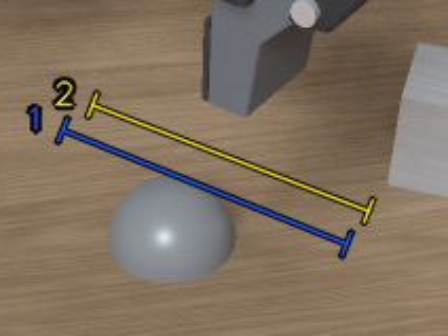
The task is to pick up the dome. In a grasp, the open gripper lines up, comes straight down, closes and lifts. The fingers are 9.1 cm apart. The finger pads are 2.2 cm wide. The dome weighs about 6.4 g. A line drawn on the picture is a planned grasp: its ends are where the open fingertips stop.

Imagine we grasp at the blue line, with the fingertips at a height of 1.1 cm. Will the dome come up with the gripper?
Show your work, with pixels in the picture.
Open fingertips: [62, 130] and [346, 244]
Way in: clear.
The fingers overlap it by 0.6 cm from their tips.
They meet a corner or a slope.
That's too steep for friction to hold.
Answer: No
